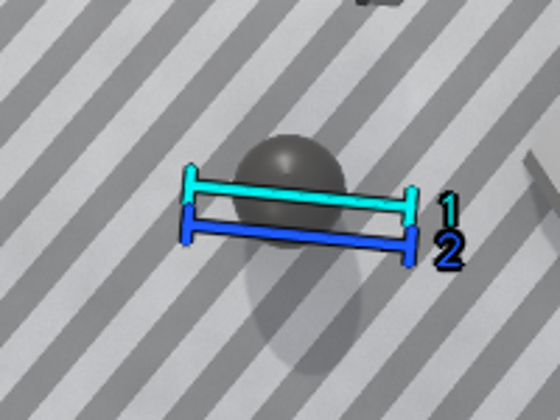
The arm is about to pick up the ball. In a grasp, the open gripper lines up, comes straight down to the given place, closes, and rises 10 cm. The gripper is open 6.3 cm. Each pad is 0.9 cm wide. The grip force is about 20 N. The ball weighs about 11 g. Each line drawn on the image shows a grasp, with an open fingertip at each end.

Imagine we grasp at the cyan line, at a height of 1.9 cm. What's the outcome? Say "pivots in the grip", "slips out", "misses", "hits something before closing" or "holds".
holds
